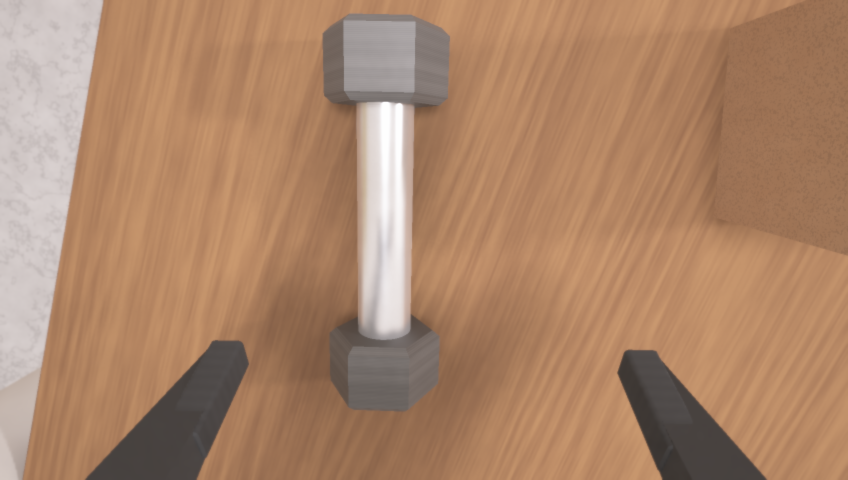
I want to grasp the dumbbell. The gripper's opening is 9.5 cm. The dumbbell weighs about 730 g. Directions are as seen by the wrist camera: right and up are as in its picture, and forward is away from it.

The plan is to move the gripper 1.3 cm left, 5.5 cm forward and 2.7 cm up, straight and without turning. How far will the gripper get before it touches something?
All the way

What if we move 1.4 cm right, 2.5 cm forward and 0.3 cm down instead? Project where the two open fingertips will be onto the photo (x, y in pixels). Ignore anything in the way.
[321, 342] and [628, 349]

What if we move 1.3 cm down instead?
[246, 402] and [619, 412]
